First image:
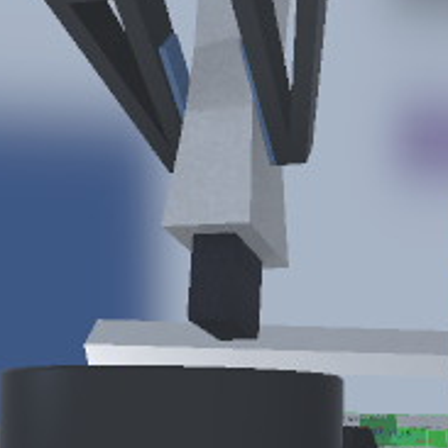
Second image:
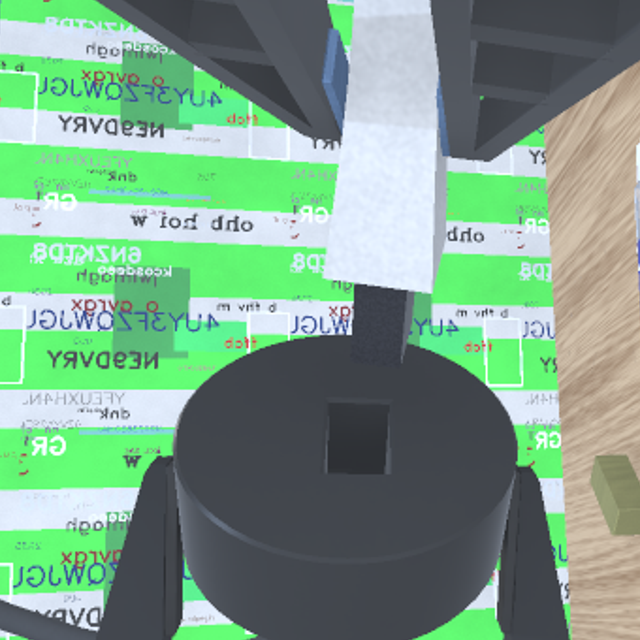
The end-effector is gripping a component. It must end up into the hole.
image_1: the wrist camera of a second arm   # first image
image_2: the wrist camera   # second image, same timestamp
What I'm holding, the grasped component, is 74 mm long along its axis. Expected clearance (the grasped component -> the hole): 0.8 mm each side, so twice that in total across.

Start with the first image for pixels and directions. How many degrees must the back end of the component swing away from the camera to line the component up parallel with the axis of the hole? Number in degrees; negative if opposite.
-8
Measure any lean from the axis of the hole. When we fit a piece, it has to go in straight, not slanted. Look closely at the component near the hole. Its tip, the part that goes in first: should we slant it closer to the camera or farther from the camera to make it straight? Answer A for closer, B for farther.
B
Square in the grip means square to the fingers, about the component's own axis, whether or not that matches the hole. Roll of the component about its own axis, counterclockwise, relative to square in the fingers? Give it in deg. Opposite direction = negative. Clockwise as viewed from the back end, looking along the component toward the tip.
0
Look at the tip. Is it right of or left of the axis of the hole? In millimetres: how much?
Right, 4.7 mm
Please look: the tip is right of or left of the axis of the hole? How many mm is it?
Right, 4.7 mm
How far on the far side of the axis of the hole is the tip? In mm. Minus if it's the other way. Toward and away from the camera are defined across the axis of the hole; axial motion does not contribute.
8.4
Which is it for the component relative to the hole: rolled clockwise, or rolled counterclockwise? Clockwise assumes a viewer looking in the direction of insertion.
Clockwise
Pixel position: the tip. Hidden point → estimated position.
(224, 330)
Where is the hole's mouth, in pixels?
(187, 375)
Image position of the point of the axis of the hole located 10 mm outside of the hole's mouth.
(188, 297)
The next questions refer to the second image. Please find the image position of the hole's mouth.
(358, 434)
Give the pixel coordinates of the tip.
(382, 345)
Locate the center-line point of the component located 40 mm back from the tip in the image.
(406, 12)
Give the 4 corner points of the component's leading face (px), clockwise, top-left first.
(366, 323), (410, 328), (399, 368), (351, 362)
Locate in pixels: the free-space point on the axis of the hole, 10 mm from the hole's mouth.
(361, 370)
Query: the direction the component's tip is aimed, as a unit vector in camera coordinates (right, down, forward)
[-0.16, 0.85, 0.50]
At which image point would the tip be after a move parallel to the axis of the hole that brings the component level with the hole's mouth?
(379, 387)
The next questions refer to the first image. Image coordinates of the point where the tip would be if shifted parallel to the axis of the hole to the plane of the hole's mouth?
(223, 379)
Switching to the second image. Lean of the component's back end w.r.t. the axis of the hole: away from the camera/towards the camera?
Away
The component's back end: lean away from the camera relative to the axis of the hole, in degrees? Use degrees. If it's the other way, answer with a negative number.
9
